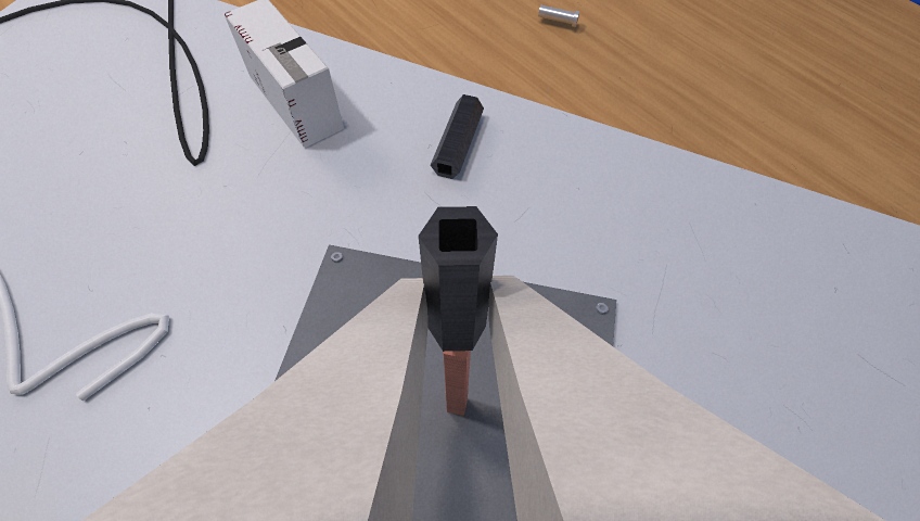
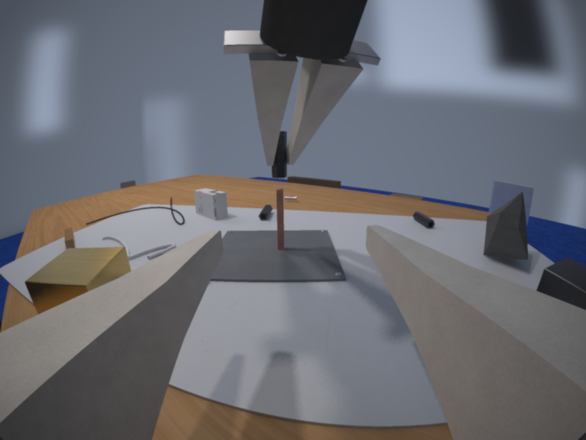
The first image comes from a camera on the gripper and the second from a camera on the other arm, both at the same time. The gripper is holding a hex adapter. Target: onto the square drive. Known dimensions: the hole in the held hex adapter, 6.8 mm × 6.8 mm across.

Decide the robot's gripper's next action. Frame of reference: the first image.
Twist the hex adapter 13.9° clockwise, as seen from its back end. Then guide it straight on.
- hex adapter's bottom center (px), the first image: [457, 327]
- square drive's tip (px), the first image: [457, 344]
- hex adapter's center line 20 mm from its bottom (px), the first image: [457, 290]
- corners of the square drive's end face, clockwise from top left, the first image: [448, 331], [471, 335], [466, 358], [442, 353]
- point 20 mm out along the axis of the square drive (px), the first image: [457, 312]
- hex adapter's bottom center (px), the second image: [279, 177]
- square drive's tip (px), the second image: [279, 189]
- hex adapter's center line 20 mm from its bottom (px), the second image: [279, 155]
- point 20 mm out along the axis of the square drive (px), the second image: [279, 167]
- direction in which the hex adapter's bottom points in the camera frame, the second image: [0.00, 0.96, 0.29]
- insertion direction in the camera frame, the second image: [0.00, 0.96, 0.29]
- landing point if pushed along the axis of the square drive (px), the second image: [279, 189]
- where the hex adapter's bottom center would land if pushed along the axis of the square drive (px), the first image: [456, 344]
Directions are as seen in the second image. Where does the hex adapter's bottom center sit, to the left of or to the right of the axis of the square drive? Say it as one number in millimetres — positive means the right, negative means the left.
-0.1
